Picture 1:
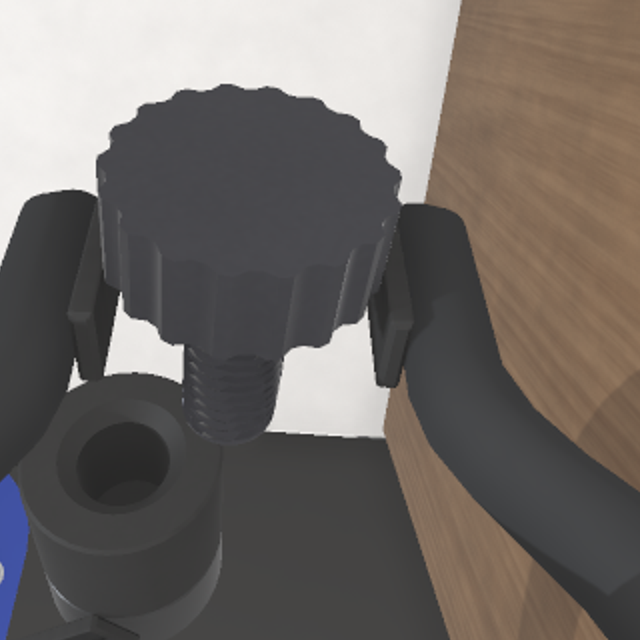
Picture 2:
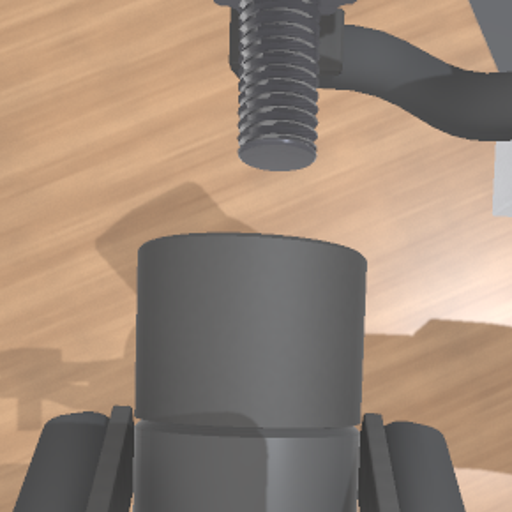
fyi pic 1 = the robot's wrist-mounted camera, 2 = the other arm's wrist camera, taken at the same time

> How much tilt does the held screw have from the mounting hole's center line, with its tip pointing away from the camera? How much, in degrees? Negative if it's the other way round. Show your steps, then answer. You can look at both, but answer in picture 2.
Tip at (277, 158)
10 mm back along its center line: (278, 75)
If it were straight, that would be at (280, 74)
The difference has a component of 1.6 px away from the camera
At about 3.59 px/mm, that's 1.6 / 3.59 = 0.4 mm
Its tail end leans asin(0.4 / 10) = 2° that way, so its tip points toward the camera
So: -2
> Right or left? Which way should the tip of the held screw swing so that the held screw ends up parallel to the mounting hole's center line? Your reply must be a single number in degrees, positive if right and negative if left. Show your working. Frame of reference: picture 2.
Tip at (277, 158)
10 mm back along its center line: (278, 75)
If it were straight, that would be at (280, 74)
The difference has a component of 1.1 px left
At about 8.24 px/mm, that's 1.1 / 8.24 = 0.1 mm
Its tail end leans asin(0.1 / 10) = 1° that way, so its tip points right
So: -1
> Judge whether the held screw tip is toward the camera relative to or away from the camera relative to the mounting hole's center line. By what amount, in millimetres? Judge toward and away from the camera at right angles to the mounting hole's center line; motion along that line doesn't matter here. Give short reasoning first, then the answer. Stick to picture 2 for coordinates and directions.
Picture 2: tip at (277, 158), mounting hole at (253, 255)
Picture 1: tip at (228, 406), mounting hole at (122, 453)
Let g be the gap along the axis, d the offset away from picture 2's camera, and s the offset to the right in picture 2
s ≈ 2.3 mm
In picture 2 it looks 11.6 mm out along the axis: 0.99 g - 0.17 d = 11.6
In picture 1 it looks 11.4 mm across the axis (right is positive): 0.96 d - 0.28 s = 11.4
Solving: g = 13.9 mm, d = 12.5 mm
So: Away, 12.5 mm
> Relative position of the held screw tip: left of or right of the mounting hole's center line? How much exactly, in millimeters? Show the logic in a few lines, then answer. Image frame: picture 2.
Tip at (277, 158), mounting hole at (253, 255)
Gap along the axis ≈ 13.9 mm
Pushed straight in, it lands at (273, 274)
Its miss has a component of 20.3 px right
Scale that way ≈ 8.76 px/mm
Offset = 20.3 / 8.76 = 2.3 mm
So: Right, 2.3 mm
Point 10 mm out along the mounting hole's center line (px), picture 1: (115, 404)
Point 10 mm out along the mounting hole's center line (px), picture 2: (256, 158)
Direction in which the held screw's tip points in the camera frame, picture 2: [-0.02, 1.00, 0.02]
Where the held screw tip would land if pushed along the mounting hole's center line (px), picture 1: (227, 474)
